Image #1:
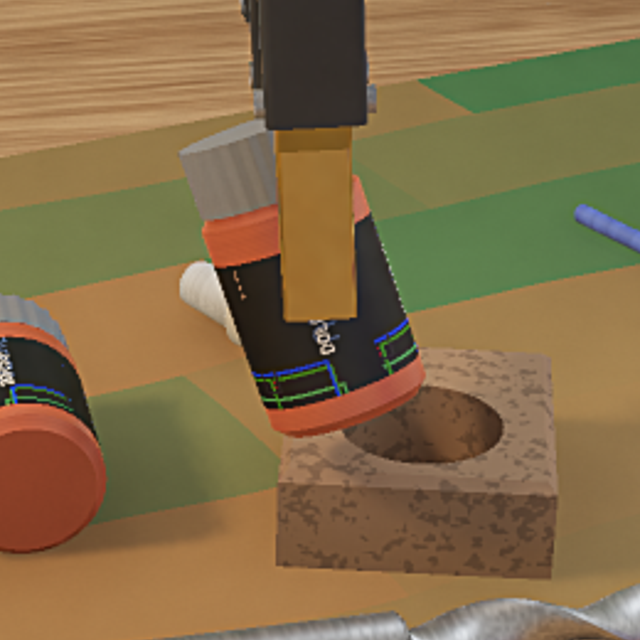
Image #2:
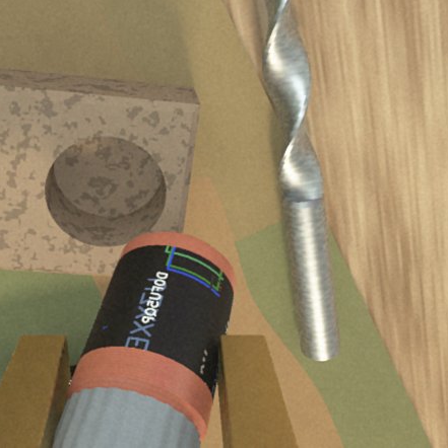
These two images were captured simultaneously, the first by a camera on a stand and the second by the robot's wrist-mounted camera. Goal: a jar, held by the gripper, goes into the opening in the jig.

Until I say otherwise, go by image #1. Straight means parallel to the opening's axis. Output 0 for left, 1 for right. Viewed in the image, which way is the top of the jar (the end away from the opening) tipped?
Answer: 0

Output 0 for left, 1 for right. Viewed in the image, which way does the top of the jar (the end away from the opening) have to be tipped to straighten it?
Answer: 1

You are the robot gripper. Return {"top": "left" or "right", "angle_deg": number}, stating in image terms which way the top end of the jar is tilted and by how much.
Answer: {"top": "left", "angle_deg": 21}

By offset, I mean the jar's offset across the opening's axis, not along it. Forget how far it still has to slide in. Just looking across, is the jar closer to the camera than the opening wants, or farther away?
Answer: closer

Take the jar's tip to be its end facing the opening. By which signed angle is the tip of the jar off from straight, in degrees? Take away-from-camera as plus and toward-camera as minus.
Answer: -15°

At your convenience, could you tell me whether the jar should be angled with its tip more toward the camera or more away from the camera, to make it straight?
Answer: Away

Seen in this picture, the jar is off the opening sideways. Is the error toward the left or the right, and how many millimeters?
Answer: Toward the left, 12.7 mm

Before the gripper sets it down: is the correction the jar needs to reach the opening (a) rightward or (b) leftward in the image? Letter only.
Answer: a

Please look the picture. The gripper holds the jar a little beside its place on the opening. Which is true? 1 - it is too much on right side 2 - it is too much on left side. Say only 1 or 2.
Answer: 2
